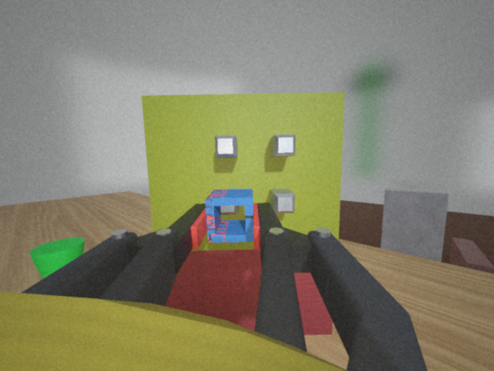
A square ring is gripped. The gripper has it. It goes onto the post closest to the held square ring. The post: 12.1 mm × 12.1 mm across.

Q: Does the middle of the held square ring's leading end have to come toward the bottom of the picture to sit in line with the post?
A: No

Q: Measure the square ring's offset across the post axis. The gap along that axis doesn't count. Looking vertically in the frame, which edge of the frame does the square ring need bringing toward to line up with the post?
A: The top edge

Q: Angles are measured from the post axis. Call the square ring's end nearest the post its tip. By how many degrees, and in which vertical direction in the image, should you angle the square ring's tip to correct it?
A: 4° down

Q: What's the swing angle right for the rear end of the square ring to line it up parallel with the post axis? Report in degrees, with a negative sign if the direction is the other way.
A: 2
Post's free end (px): (227, 205)
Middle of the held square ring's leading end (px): (233, 207)
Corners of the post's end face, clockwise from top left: (219, 198), (233, 198), (234, 212), (220, 212)
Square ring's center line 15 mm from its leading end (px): (230, 217)
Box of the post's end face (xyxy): [219, 198, 234, 212]
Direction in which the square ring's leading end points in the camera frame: [0.02, -0.20, 0.98]

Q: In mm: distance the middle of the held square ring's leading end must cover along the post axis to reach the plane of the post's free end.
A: Unclear when looking along the axis: roughly 0 to 11 mm. A side view would settle it.
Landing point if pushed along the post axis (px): (233, 207)
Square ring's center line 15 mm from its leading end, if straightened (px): (231, 215)
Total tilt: 5°
